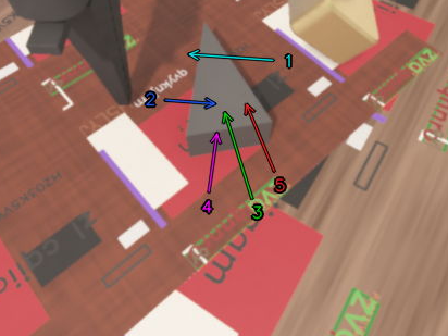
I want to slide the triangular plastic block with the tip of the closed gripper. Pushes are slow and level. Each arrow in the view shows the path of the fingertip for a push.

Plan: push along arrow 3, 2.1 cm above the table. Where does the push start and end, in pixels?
From [252, 198] to [225, 113]

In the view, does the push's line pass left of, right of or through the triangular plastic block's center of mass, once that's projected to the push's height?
Through it

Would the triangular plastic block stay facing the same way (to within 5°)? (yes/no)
yes
